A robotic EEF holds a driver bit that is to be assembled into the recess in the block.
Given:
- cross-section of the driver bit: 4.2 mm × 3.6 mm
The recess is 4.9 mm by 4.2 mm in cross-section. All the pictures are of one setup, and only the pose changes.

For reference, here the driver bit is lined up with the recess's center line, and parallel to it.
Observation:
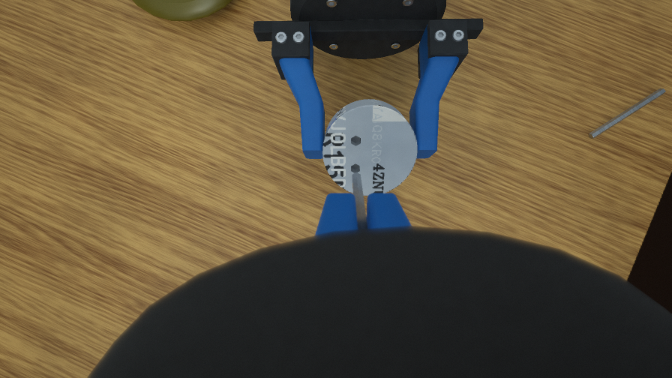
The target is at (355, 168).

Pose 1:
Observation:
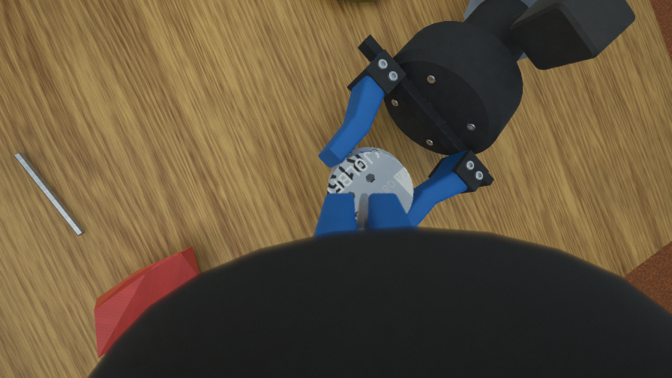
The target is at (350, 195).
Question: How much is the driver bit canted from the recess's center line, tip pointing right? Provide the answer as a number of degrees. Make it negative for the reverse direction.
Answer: 4

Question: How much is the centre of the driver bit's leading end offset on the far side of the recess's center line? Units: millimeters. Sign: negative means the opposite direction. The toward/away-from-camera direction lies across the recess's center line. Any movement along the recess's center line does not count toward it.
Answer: -3.6

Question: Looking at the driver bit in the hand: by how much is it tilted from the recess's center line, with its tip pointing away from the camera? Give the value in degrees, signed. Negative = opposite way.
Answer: 7

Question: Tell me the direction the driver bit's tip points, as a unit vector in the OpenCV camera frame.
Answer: [0.10, -0.18, 0.98]

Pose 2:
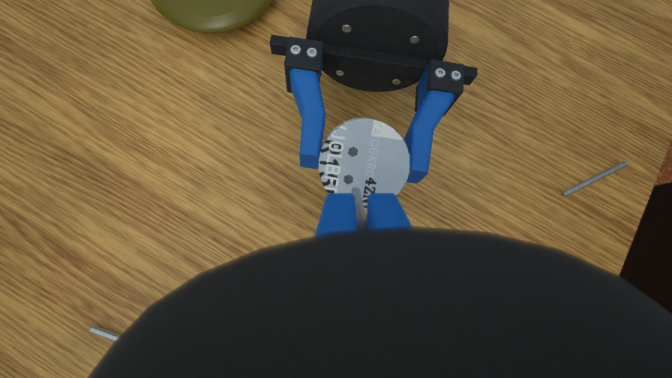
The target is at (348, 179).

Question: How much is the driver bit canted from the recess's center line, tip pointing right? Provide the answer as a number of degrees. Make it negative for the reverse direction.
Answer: 1

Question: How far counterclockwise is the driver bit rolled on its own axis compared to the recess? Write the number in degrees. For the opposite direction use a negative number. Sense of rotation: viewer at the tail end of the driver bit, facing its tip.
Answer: -2

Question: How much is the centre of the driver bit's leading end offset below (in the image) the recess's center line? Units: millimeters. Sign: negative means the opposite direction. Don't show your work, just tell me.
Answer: 2.7

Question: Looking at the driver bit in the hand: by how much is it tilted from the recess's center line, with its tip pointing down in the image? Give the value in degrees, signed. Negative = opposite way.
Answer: 0

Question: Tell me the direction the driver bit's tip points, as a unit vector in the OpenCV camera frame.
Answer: [0.01, -0.25, 0.97]

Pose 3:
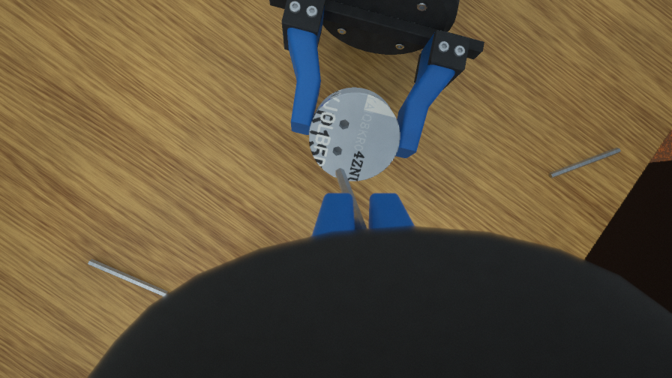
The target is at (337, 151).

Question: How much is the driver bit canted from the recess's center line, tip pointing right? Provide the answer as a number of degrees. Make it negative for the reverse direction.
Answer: -9

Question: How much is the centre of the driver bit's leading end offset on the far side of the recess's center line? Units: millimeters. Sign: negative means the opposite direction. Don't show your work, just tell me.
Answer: 3.4

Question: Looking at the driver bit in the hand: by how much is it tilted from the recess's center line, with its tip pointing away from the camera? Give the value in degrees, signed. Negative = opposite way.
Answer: -2

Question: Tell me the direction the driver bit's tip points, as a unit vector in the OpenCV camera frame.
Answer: [-0.14, -0.45, 0.88]

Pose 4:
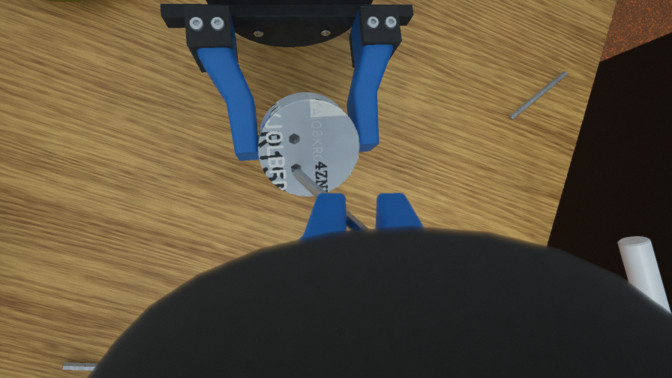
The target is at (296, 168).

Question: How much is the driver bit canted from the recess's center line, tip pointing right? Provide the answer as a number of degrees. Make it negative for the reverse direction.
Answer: -20

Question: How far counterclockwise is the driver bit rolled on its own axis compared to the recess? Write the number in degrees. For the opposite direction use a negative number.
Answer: 22

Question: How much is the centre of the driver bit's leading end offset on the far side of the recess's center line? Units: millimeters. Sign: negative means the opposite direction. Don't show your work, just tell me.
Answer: 0.0

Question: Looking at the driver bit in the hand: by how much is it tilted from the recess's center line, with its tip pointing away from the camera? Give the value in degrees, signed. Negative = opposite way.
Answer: -7

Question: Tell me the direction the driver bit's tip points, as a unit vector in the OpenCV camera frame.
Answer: [-0.53, -0.43, 0.73]

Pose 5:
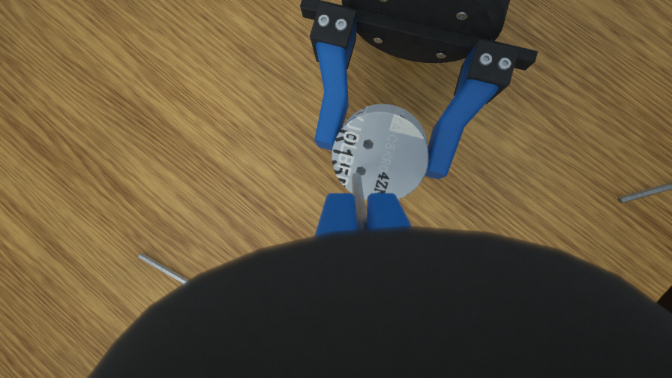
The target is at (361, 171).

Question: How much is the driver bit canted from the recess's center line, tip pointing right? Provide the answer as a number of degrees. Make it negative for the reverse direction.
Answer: -9

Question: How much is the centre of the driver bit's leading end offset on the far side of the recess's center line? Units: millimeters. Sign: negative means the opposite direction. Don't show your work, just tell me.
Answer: -0.4

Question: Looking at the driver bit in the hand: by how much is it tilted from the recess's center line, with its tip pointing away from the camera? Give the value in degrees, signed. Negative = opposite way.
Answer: 5

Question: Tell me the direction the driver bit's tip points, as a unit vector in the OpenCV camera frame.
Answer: [0.02, -0.41, 0.91]

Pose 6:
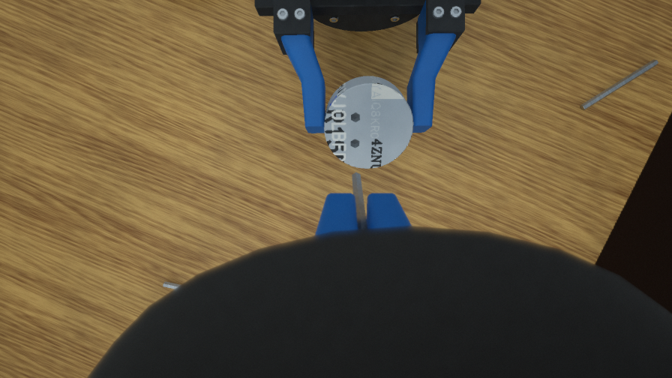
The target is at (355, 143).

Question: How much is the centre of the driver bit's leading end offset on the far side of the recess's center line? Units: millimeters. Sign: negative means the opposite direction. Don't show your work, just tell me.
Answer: 5.0

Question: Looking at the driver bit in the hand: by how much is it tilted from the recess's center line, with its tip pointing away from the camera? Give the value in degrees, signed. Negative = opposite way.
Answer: 6

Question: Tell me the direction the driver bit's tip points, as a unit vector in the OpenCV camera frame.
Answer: [0.02, -0.41, 0.91]
